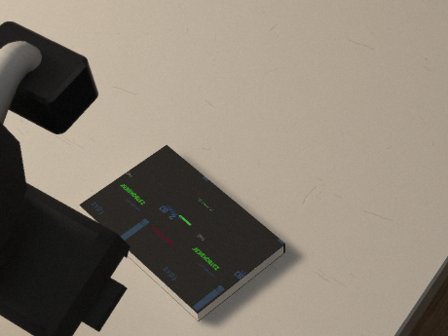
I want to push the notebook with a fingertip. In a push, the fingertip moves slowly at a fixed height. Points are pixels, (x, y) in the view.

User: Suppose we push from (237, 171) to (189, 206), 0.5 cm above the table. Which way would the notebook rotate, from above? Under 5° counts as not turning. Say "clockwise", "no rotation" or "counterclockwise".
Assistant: counterclockwise
